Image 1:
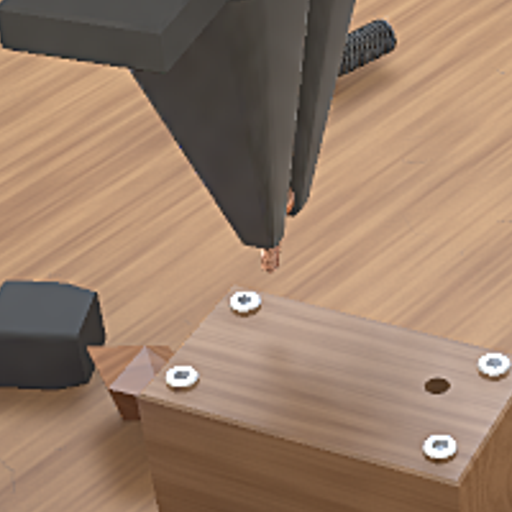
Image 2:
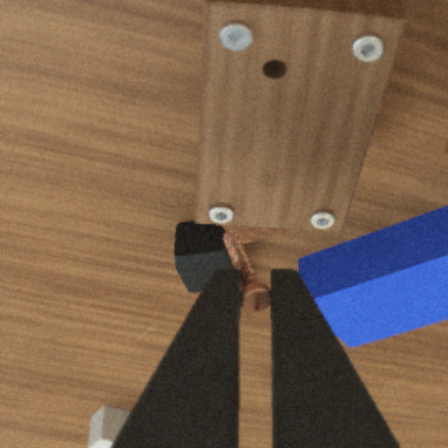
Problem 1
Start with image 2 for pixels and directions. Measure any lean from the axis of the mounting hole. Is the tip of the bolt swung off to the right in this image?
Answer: No.

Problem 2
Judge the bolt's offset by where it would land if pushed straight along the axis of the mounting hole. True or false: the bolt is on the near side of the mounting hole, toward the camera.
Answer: False

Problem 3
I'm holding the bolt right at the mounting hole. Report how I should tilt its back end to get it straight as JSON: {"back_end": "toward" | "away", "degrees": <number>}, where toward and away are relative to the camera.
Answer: {"back_end": "away", "degrees": 16}

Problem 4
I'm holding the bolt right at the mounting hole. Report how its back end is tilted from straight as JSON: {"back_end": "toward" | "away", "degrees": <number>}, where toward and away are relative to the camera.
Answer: {"back_end": "toward", "degrees": 16}

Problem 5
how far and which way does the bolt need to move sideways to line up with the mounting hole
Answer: 7.8 mm right
